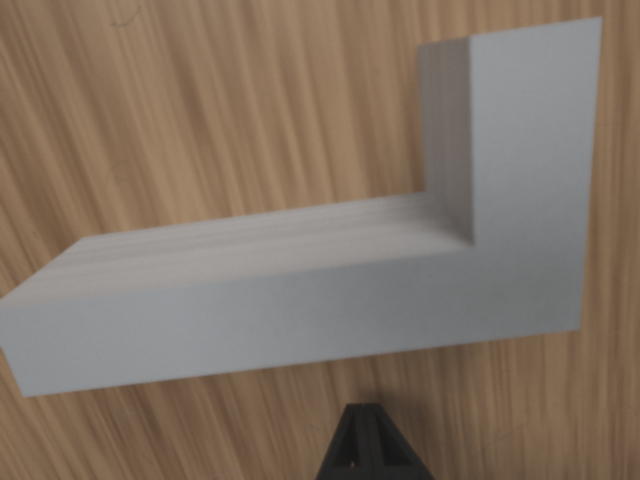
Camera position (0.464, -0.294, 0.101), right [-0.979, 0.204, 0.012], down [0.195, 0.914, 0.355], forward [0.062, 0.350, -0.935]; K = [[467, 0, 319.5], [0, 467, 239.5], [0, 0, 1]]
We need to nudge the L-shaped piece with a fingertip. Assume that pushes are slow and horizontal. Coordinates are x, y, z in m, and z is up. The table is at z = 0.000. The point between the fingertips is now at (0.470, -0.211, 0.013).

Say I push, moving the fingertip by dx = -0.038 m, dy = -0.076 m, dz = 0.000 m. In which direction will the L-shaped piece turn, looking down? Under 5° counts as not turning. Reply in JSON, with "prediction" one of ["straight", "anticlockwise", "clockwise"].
{"prediction": "anticlockwise"}
